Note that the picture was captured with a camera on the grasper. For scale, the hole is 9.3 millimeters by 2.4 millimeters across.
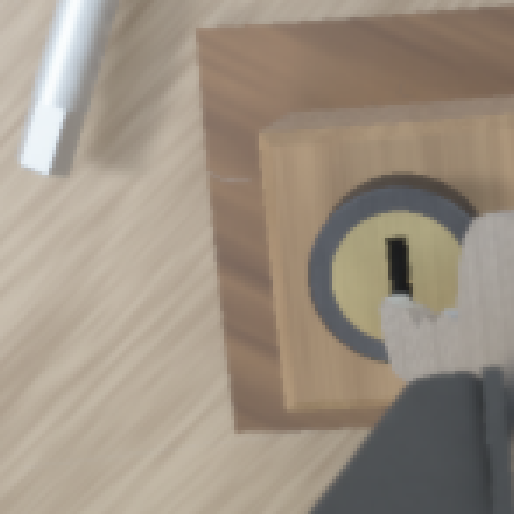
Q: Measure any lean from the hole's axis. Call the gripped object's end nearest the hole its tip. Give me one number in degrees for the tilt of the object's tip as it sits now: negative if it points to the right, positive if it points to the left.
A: +15°

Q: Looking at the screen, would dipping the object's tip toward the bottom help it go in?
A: No

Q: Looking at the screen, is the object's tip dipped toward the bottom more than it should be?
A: Yes
